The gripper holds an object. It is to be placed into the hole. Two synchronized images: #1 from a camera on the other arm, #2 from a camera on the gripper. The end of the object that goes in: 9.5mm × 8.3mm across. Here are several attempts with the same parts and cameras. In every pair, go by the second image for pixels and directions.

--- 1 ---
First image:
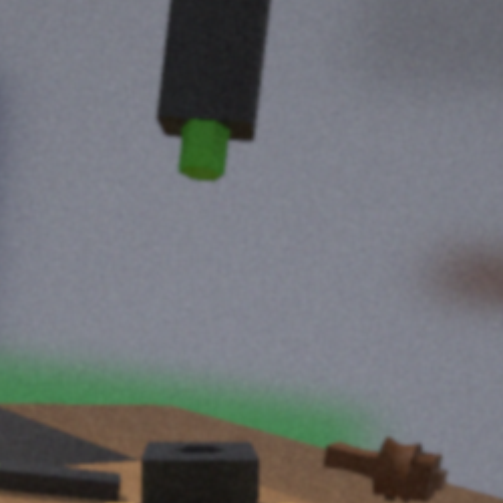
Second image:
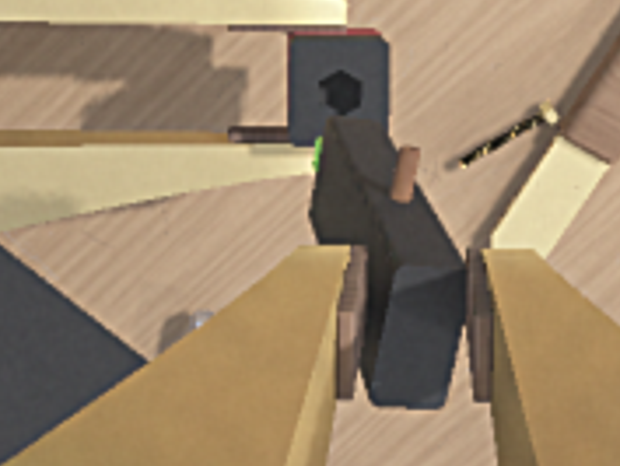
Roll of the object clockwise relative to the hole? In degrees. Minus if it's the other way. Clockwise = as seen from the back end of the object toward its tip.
9
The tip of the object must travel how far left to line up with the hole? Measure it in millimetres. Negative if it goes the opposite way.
-5
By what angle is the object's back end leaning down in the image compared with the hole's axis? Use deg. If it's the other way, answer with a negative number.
7
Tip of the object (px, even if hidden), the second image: (337, 153)

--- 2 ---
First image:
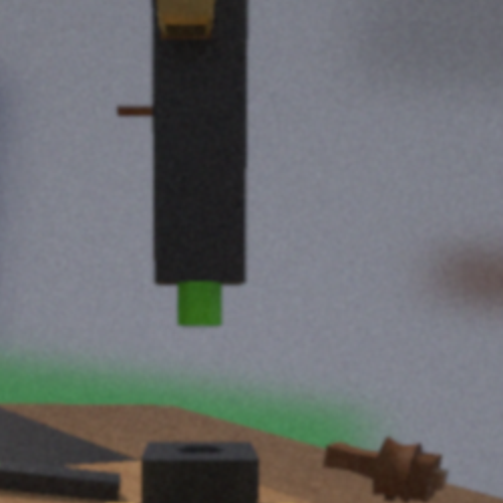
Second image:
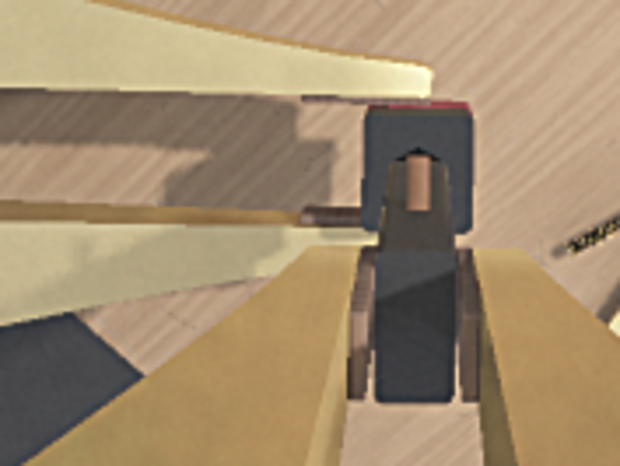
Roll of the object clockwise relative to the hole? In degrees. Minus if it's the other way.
0
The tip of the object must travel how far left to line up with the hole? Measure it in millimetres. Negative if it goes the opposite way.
0
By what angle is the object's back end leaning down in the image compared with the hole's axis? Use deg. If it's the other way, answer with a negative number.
0
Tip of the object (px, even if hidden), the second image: (417, 204)

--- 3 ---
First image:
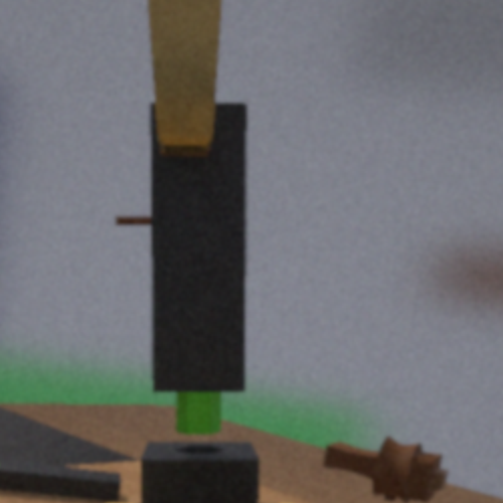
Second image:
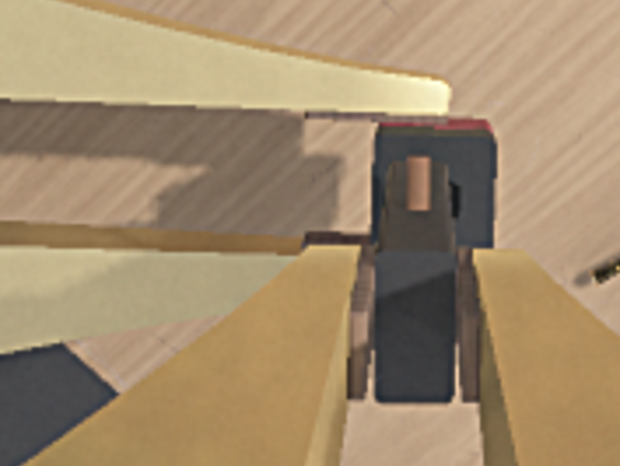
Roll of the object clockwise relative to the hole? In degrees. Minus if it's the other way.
-1
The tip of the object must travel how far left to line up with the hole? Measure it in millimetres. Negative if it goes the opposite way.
-3
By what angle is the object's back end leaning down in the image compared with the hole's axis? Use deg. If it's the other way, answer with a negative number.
0
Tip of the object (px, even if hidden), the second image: (417, 204)

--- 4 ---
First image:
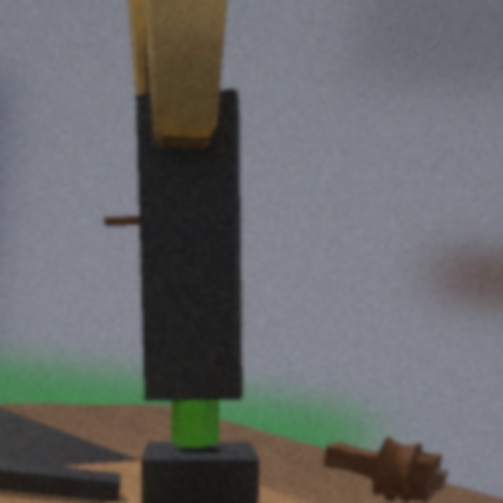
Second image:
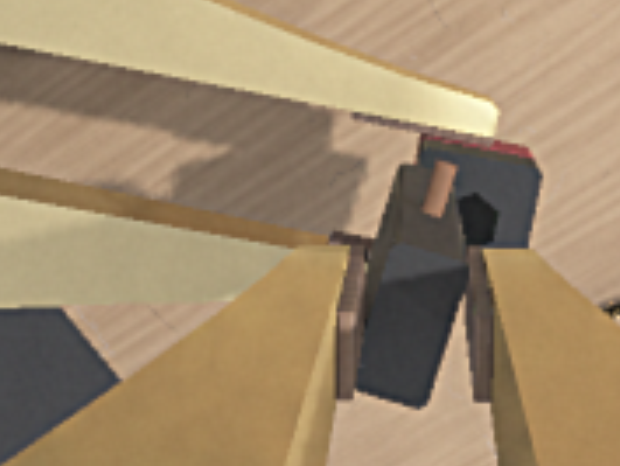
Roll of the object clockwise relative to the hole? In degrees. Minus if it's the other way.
7
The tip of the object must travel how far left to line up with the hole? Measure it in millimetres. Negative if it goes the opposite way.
-10
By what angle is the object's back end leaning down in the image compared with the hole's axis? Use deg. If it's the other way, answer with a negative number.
-1
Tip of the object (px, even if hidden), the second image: (411, 210)
